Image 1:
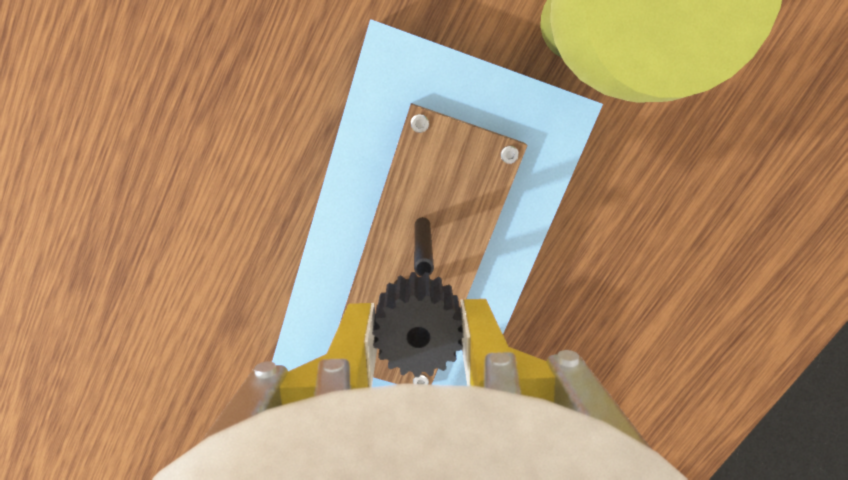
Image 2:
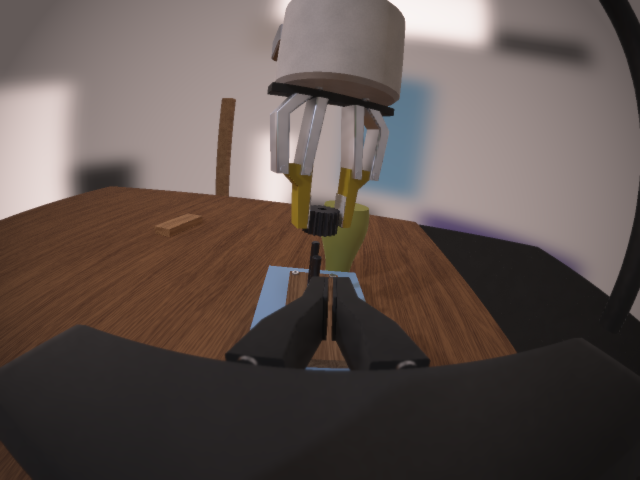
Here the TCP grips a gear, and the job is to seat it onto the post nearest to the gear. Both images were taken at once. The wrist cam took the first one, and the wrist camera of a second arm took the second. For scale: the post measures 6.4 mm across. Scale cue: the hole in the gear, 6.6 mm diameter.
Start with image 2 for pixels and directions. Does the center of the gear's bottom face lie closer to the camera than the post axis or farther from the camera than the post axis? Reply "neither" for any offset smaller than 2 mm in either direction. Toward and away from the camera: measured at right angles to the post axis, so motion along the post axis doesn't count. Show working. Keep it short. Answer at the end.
Image 2: leading end at x=319, y=231, post at x=315, y=242
Image 1: leading end at x=418, y=310, post at x=424, y=268
Let g be the gap along the axis, d the offset away from image 2's camera, and s the offset to the right in image 2
s ≈ 1.8 mm
In image 2 it looks 8.2 mm out along the axis: 0.94 g + 0.34 d = 8.2
In image 1 it looks 12.6 mm out along the axis: 0.37 g - 0.84 d + 0.39 s = 12.6
Solving: g = 11.9 mm, d = -8.9 mm
So: closer
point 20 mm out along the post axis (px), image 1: x=424, y=294
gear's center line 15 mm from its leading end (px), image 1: x=418, y=334
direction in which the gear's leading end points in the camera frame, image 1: [-0.01, -0.32, 0.95]
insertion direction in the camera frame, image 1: [-0.01, -0.32, 0.95]
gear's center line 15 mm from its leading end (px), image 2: x=321, y=210
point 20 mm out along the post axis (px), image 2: x=318, y=216
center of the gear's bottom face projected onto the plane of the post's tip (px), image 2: x=317, y=246
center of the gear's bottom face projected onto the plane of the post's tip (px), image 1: x=418, y=294
